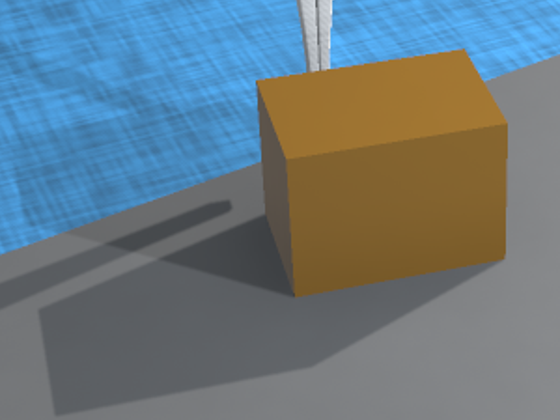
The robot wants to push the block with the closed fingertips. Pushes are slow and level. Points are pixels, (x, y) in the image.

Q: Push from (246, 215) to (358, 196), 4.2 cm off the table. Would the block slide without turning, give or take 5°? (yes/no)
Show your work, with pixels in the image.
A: In the image, it goes mostly right.
The center of mass is at (381, 170). Projected to the push's height, it's at (381, 153).
The push's line passes below the center of mass.
Pushing right, below the center of mass, turns it counterclockwise.
Answer: no
